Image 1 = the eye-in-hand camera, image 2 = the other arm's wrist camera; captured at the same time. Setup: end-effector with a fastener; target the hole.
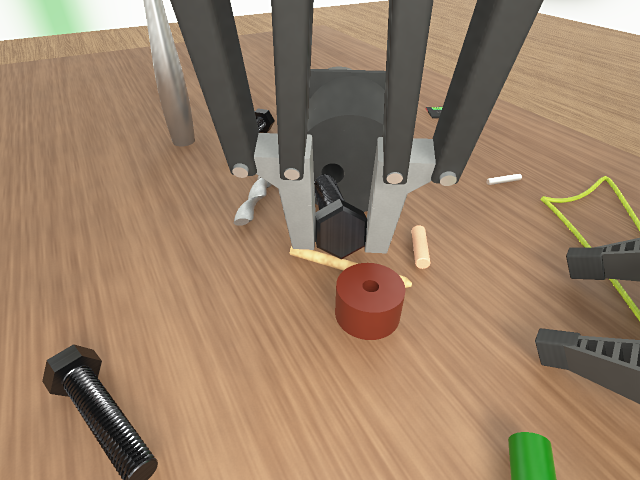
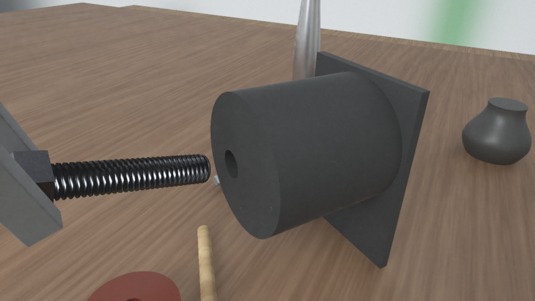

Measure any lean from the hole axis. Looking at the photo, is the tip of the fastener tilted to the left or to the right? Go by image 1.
To the left.
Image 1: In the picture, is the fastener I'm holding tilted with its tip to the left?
Yes
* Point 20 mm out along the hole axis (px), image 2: (183, 177)
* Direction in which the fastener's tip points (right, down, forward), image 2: [0.72, -0.05, 0.69]
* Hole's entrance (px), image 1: (332, 173)
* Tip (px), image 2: (203, 168)
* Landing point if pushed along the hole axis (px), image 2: (227, 161)
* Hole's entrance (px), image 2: (231, 164)
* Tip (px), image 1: (324, 185)
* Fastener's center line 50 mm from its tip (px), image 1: (337, 219)
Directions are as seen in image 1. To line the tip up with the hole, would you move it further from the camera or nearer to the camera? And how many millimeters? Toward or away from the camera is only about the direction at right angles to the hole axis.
Nearer, 1.0 mm
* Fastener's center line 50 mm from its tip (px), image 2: (66, 180)
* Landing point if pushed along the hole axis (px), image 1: (325, 174)
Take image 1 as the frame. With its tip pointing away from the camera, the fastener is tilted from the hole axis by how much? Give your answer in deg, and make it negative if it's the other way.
16.5
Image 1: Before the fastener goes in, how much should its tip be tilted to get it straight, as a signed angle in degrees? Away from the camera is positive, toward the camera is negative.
-16.5°
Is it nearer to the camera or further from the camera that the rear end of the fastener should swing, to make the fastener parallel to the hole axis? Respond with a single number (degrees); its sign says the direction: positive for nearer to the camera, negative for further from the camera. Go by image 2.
-16.3
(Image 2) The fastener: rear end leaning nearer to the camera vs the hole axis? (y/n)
Yes
